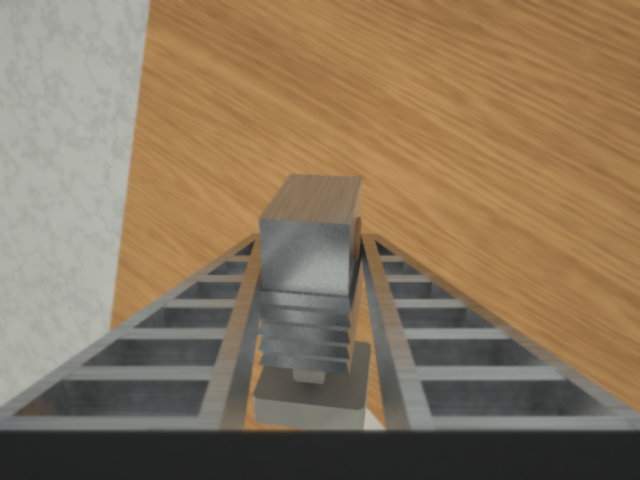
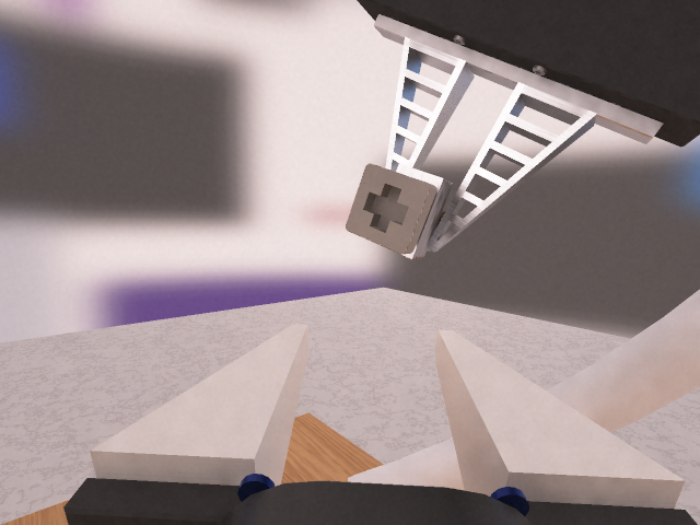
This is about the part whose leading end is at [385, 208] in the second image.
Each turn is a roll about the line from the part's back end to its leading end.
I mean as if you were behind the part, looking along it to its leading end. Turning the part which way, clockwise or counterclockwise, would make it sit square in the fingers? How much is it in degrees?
Counterclockwise, 9.3°

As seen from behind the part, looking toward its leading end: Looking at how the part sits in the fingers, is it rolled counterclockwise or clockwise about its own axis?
Clockwise

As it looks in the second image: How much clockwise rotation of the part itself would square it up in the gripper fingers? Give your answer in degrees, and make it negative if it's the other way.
9.3

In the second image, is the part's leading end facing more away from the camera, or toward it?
Toward

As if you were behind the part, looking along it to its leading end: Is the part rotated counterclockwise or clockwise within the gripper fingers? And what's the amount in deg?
Clockwise, 9.3°
